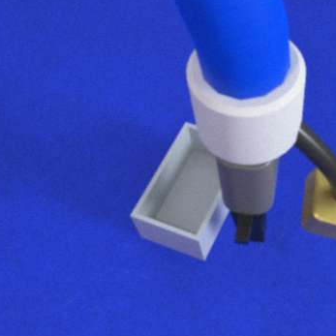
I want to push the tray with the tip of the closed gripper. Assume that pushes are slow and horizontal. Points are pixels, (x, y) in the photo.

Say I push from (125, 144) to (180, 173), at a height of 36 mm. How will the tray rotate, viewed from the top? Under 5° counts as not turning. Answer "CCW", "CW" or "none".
none
